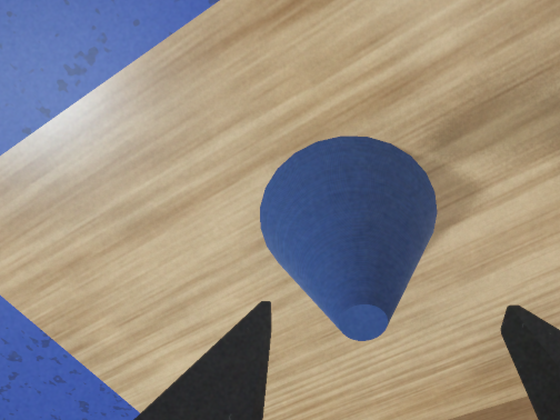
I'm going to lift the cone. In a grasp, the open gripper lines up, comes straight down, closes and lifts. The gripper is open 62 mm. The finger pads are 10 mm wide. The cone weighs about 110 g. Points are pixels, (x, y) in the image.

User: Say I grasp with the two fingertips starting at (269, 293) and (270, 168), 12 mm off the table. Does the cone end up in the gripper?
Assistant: No.
